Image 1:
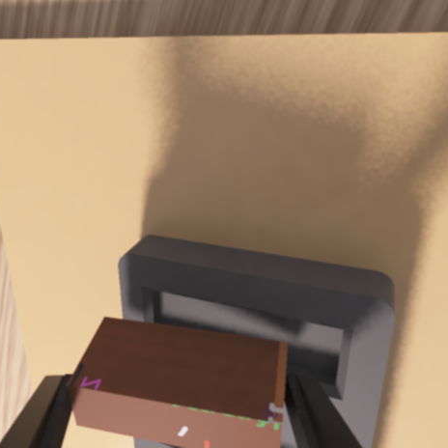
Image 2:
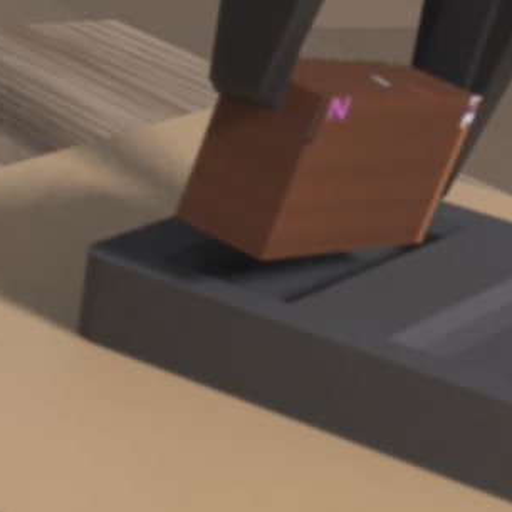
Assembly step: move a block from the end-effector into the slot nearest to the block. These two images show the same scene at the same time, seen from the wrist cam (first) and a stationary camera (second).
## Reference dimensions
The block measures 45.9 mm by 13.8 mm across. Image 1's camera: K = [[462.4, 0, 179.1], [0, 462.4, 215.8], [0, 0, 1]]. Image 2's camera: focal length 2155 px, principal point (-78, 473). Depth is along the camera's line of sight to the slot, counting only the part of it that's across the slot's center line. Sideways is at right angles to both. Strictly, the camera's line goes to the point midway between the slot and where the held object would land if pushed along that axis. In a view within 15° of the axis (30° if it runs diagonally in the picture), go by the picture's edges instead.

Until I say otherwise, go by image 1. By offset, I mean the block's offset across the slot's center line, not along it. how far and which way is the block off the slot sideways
8.6 mm left

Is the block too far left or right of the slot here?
left

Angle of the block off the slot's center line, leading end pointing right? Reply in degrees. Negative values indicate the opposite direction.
-10.8

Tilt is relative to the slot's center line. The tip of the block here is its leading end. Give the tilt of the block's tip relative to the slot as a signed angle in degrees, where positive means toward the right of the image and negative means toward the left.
-10.8°

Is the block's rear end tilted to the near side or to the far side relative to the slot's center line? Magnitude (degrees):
Far side, 3.7°

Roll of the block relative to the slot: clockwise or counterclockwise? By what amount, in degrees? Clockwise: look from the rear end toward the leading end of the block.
Clockwise, 1.2°

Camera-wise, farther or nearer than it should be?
Farther
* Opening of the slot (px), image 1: (237, 340)
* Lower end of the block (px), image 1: (192, 348)
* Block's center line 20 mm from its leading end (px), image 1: (172, 417)
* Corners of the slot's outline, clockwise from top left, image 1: (148, 293), (342, 335), (334, 391), (151, 344)
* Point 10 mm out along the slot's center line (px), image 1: (224, 366)
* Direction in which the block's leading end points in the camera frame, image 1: [0.24, -0.50, 0.83]
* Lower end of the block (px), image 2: (303, 229)
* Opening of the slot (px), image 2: (321, 241)
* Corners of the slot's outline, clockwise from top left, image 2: (178, 260), (354, 194), (452, 225), (283, 296)
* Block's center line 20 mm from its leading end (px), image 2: (357, 91)
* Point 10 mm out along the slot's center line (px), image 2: (334, 174)
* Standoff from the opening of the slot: 4.5 mm
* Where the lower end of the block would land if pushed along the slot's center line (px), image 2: (298, 260)
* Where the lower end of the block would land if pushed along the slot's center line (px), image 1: (199, 338)
